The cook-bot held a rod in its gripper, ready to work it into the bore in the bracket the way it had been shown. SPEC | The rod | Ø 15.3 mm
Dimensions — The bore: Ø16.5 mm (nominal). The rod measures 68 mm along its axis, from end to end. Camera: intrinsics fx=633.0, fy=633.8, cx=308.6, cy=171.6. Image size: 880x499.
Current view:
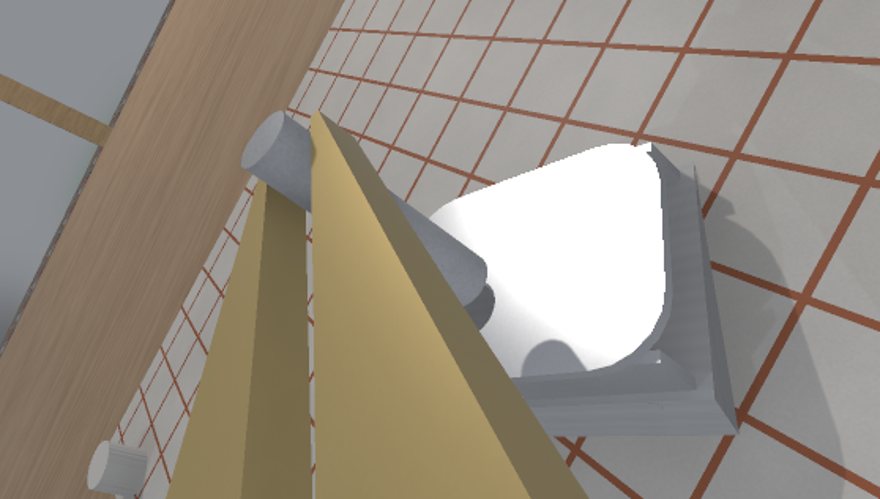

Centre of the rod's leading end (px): (463, 280)
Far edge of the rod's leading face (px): (448, 270)
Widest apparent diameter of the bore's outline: 55 px
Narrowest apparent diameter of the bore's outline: 38 px
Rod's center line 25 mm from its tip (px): (397, 234)
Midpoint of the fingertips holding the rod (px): (307, 148)
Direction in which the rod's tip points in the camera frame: [0.75, 0.53, 0.39]
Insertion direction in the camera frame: [0.75, 0.53, 0.39]
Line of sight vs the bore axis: 49°
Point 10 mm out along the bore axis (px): (447, 293)
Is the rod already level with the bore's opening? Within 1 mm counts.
No
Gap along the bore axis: 20.2 mm
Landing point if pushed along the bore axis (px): (512, 314)
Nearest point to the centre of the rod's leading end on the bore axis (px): (423, 277)
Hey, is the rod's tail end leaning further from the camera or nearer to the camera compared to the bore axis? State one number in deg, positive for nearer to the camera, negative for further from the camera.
0
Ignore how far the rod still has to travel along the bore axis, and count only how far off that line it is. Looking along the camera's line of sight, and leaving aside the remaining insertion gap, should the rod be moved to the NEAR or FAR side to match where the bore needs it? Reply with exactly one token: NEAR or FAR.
FAR
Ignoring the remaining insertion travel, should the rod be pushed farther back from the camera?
Yes.
